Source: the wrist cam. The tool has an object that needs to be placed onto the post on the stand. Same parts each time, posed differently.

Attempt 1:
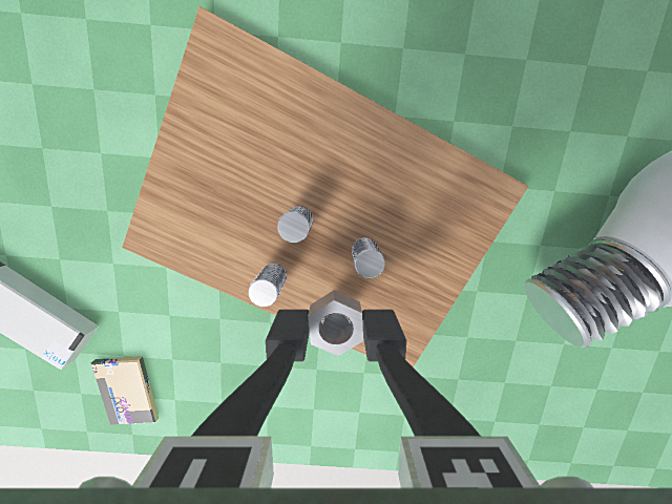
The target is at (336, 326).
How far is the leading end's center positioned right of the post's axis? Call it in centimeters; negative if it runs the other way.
-0.01
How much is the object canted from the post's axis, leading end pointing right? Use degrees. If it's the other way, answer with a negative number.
0
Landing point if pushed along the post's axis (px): (336, 313)

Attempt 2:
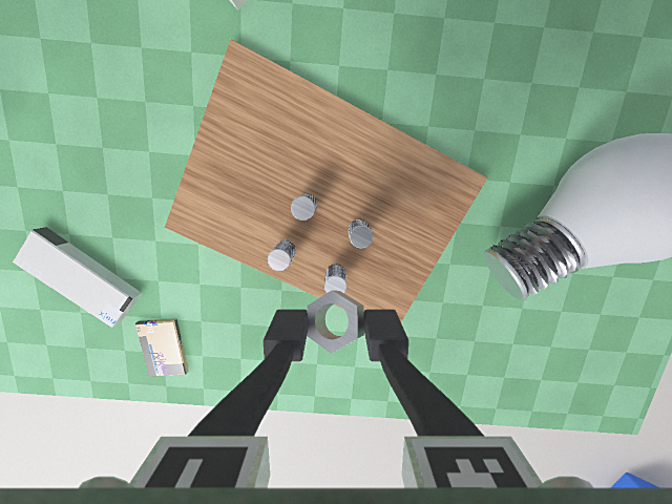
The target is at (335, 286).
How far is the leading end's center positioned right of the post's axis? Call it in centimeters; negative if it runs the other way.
0.16
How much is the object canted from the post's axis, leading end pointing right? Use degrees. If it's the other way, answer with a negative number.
19
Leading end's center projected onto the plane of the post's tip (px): (339, 284)

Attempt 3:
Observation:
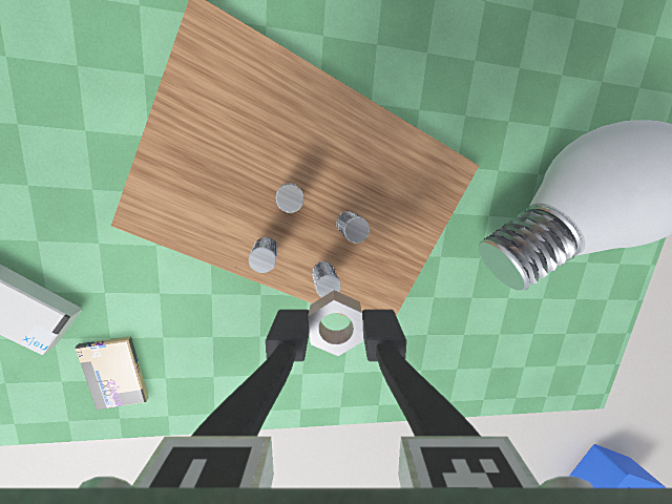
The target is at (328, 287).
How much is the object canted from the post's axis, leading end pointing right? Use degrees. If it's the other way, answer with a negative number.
8
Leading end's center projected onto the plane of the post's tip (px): (328, 294)

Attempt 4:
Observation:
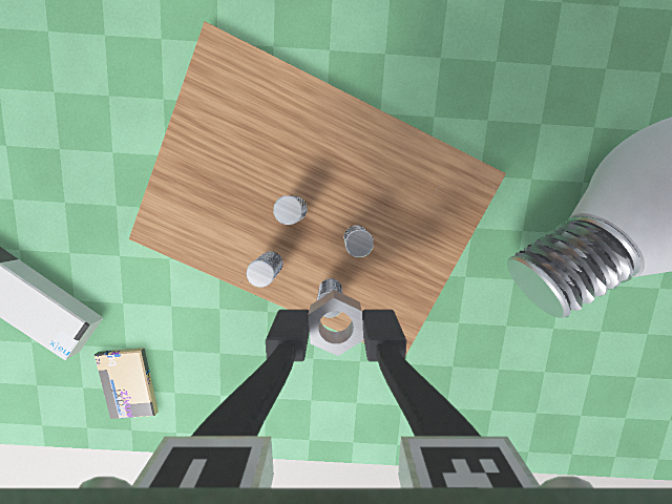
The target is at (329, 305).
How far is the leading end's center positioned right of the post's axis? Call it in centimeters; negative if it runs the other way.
0.23
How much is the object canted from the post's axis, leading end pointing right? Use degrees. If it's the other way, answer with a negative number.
0
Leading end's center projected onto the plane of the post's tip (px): (336, 307)

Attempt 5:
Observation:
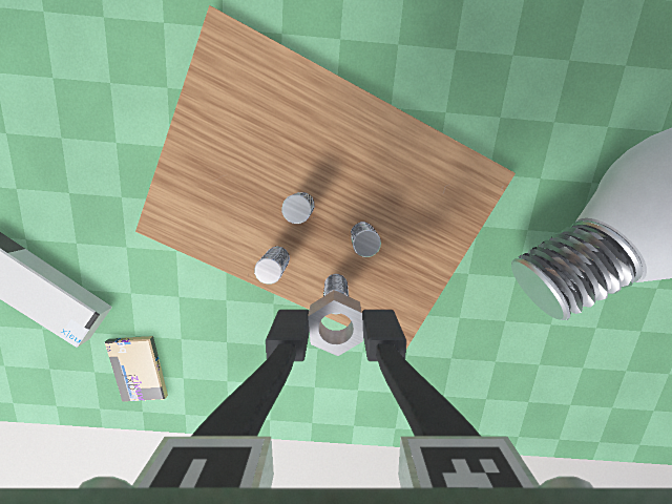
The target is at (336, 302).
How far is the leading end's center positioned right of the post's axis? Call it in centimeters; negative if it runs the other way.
0.00
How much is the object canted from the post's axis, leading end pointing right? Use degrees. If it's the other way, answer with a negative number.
0
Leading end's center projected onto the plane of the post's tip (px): (336, 302)

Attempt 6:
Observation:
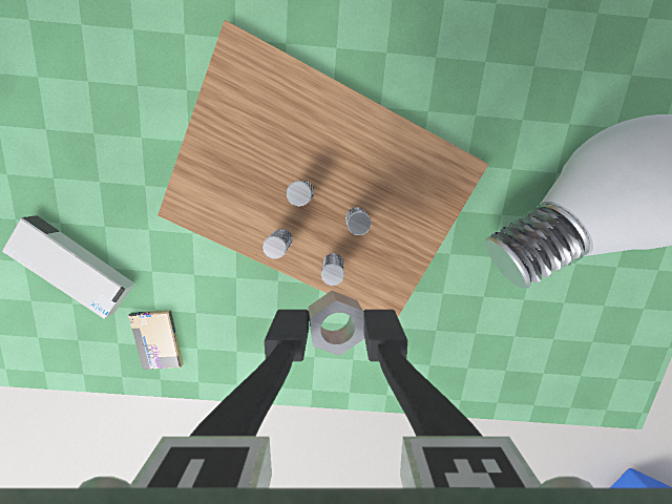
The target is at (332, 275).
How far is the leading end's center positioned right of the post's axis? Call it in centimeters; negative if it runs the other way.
0.07
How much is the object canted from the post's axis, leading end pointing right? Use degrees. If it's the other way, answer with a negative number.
-9
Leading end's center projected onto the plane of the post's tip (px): (334, 284)

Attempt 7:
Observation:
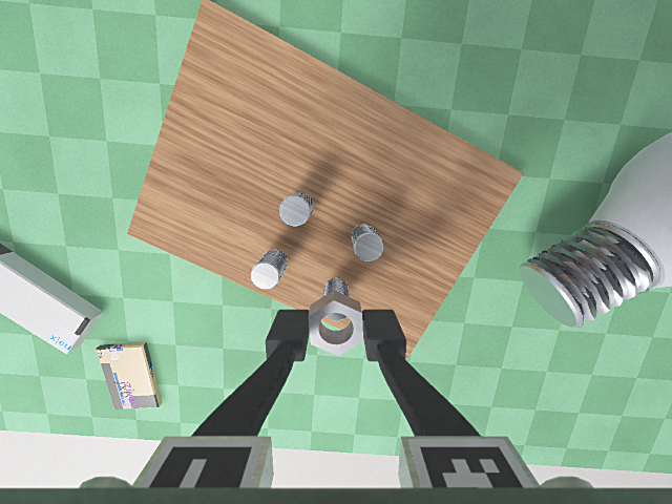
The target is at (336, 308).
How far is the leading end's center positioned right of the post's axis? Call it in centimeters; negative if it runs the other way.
-0.01
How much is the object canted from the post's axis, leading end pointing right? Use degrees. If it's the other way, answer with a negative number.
0
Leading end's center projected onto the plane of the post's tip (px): (336, 308)

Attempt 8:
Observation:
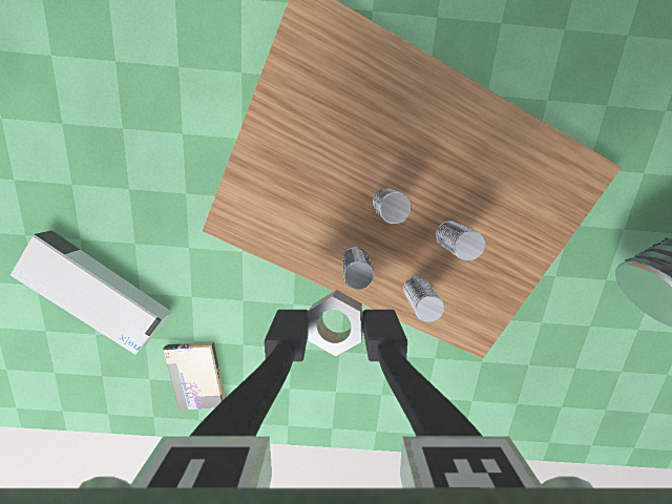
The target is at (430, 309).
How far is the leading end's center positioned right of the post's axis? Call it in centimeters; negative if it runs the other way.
-2.94
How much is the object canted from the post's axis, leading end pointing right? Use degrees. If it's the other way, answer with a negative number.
6
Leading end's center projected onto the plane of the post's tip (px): (338, 314)
